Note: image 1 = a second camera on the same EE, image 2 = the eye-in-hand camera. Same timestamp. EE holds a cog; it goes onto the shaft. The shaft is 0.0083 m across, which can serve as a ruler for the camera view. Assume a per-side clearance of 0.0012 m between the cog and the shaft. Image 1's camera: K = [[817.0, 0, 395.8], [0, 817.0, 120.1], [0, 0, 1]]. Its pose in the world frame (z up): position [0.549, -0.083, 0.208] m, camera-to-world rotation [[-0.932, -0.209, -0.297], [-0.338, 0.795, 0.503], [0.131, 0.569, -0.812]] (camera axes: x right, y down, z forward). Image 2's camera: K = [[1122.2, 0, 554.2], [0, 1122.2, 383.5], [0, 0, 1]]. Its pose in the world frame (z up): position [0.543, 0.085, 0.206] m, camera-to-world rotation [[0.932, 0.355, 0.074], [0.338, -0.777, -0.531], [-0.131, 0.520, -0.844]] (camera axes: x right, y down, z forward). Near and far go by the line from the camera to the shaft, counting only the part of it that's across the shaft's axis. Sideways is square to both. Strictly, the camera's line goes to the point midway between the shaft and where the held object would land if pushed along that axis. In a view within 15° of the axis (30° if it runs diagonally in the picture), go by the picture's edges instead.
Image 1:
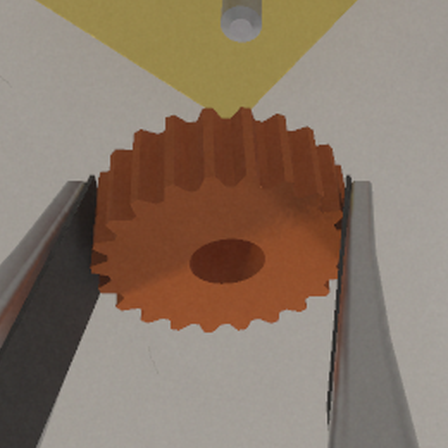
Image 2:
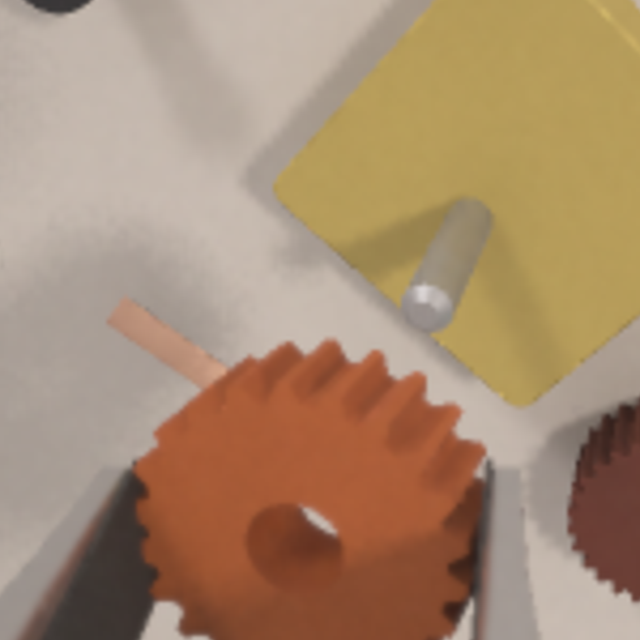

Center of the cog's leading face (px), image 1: (224, 193)
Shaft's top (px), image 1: (241, 28)
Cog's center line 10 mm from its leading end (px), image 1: (226, 245)
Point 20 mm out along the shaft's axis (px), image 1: (238, 81)
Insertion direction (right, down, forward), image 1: [-0.13, -0.57, 0.81]
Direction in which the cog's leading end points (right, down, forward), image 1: [-0.19, -0.70, 0.69]
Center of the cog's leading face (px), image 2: (340, 494)
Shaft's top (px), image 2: (424, 314)
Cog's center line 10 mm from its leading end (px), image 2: (306, 536)
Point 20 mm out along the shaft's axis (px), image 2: (390, 383)
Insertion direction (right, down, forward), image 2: [0.13, -0.52, 0.84]
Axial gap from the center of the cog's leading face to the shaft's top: 48 mm
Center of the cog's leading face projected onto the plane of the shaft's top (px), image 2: (434, 299)
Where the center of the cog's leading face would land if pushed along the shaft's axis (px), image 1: (233, 41)
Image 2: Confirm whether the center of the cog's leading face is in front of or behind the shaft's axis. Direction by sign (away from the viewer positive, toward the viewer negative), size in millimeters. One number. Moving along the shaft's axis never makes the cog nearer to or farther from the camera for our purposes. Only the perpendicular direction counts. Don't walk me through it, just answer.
-3
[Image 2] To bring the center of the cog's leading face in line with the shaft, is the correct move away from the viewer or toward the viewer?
Away
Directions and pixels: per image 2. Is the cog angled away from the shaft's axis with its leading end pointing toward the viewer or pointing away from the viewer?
Away
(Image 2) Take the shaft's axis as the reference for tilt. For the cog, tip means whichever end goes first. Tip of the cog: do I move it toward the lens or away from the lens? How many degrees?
Toward the lens, 7°
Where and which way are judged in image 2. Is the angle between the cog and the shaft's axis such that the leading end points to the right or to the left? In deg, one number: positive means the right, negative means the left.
7
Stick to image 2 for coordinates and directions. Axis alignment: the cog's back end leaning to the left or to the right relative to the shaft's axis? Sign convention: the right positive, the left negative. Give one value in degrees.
-7
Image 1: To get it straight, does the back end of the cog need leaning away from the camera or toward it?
Toward the camera
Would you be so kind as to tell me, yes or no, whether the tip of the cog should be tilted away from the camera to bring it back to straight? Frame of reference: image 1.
Yes
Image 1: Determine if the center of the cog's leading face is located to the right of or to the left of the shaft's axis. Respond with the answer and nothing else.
Left
